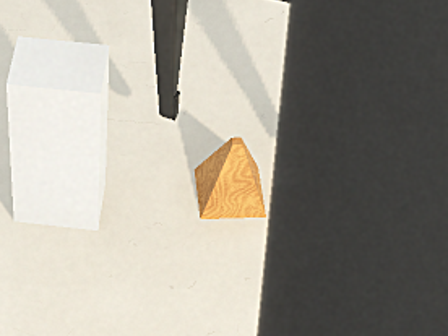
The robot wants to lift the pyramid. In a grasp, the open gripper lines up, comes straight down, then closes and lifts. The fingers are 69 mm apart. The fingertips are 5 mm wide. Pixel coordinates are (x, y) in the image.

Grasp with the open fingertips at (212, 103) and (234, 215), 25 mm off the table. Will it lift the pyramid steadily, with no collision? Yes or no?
Yes
